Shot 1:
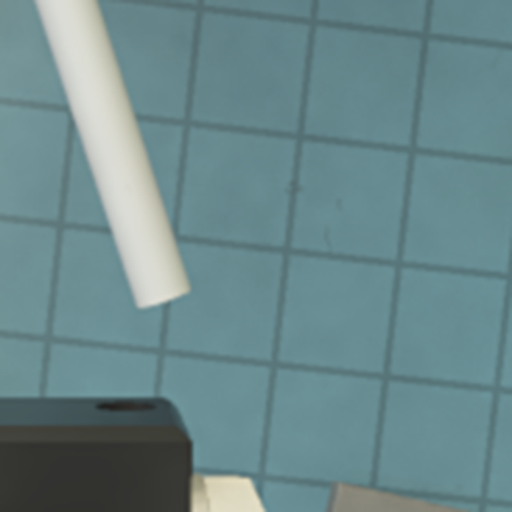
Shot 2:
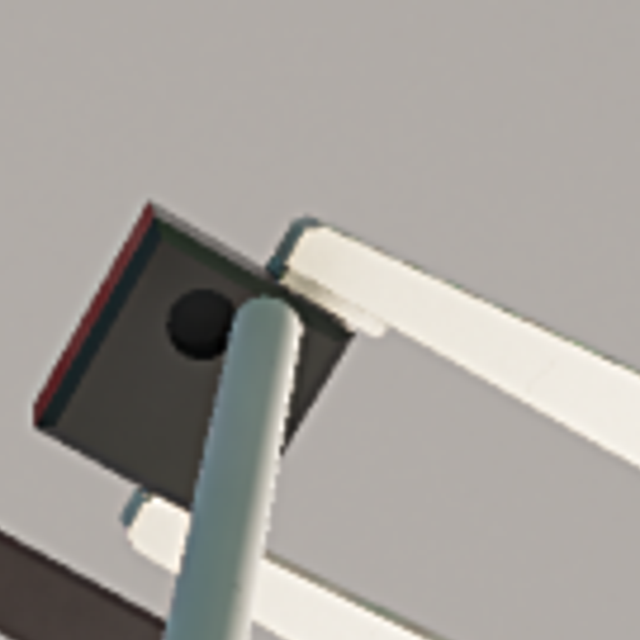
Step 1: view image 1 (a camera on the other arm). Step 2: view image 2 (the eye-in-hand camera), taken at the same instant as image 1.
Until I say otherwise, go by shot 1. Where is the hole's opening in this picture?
(125, 406)
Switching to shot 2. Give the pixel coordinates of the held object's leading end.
(266, 328)
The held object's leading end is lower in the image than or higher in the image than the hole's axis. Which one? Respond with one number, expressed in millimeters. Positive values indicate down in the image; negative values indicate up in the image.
-2.0
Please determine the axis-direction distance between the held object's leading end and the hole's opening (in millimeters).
14.4
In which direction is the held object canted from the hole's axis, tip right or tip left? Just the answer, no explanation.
Right
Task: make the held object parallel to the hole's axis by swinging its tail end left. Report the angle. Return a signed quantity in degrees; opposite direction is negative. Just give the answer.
-10
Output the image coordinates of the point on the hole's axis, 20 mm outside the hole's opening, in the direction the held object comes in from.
(216, 358)
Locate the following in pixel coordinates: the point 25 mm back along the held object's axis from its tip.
(244, 442)
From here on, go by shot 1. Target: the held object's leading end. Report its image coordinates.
(164, 298)
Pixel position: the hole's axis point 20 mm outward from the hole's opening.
(126, 252)
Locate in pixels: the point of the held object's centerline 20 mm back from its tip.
(113, 144)
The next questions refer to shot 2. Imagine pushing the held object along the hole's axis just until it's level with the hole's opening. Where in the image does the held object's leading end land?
(254, 306)
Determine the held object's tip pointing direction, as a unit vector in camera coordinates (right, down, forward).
[0.12, -0.60, 0.79]
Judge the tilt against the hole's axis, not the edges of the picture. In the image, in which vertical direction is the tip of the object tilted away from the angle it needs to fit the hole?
Up
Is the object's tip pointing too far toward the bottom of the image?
No
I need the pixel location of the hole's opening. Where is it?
(202, 324)
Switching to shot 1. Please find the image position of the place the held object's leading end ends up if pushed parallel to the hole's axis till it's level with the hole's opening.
(162, 411)
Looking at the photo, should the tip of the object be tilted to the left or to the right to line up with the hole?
To the left.
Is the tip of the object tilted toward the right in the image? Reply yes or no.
yes
